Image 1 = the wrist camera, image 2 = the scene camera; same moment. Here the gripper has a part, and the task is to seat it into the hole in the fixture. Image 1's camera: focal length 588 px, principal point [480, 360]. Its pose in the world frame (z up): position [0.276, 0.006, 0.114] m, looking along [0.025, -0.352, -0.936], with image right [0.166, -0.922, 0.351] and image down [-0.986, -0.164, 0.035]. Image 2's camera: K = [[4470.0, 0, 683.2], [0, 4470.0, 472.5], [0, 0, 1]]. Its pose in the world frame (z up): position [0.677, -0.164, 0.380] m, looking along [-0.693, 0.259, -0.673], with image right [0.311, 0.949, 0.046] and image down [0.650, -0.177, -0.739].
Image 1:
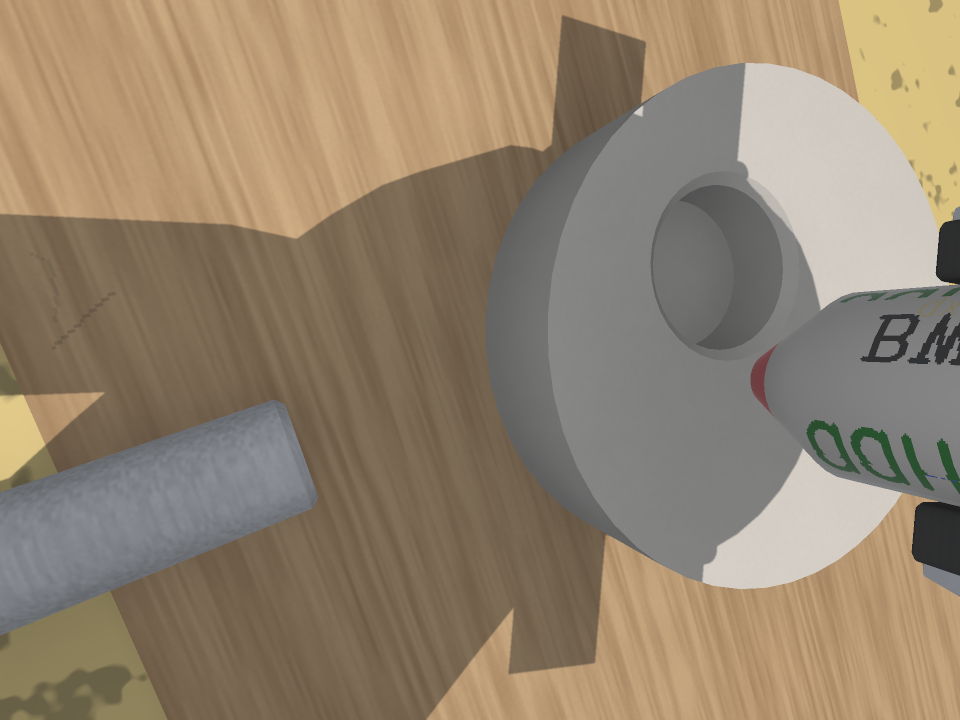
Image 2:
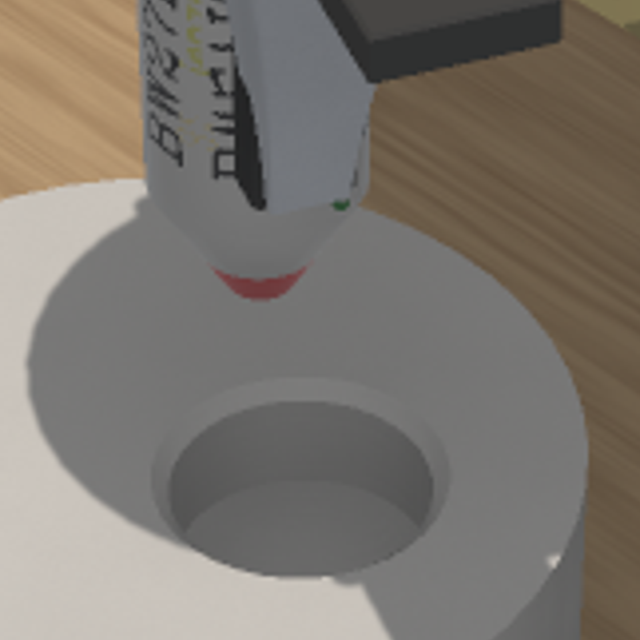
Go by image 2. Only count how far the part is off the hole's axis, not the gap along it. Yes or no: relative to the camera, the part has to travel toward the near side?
Yes
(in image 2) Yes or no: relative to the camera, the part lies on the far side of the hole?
Yes
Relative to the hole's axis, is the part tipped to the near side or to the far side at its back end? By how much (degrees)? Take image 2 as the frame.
0°
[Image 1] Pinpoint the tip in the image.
[770, 378]
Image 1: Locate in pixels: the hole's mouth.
[729, 266]
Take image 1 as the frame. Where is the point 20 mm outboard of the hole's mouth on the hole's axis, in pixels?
[826, 252]
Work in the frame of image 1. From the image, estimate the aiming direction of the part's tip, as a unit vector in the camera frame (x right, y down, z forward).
[-0.35, -0.04, 0.94]
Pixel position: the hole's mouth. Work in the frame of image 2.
[300, 475]
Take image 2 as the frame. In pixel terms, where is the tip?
[260, 277]
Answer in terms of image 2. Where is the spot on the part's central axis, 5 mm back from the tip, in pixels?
[259, 244]
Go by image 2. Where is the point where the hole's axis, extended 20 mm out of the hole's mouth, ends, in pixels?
[298, 344]
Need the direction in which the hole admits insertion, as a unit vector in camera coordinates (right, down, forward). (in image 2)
[-0.05, 0.74, 0.67]
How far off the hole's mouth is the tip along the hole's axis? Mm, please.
14 mm
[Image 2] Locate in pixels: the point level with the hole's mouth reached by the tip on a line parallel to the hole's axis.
[262, 364]
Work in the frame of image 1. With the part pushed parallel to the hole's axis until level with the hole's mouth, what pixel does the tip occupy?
[710, 374]
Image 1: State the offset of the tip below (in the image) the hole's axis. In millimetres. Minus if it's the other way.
20
